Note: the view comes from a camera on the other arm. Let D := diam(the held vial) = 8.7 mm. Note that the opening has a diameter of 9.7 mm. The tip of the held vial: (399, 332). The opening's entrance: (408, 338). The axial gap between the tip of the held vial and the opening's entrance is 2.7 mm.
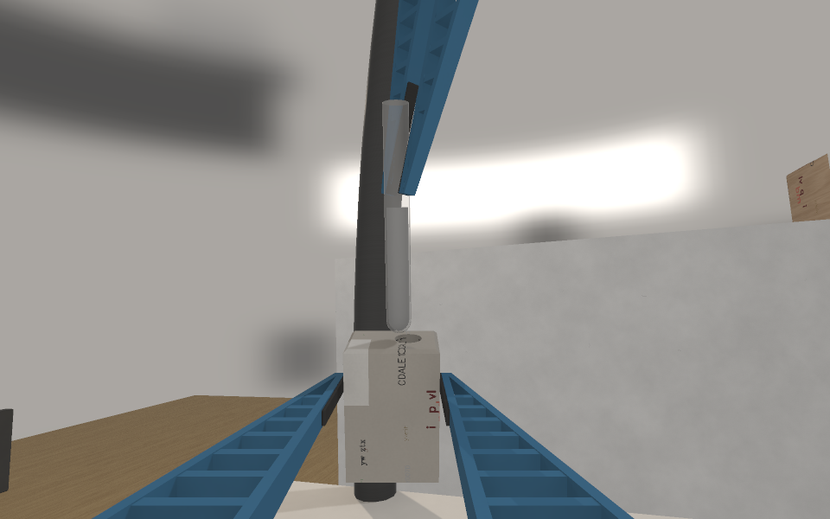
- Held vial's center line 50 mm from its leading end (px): (396, 188)
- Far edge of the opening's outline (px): (408, 334)
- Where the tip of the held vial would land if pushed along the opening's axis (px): (399, 339)
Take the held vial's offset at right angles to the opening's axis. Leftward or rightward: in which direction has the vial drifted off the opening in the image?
Leftward
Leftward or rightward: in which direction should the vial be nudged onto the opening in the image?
Rightward
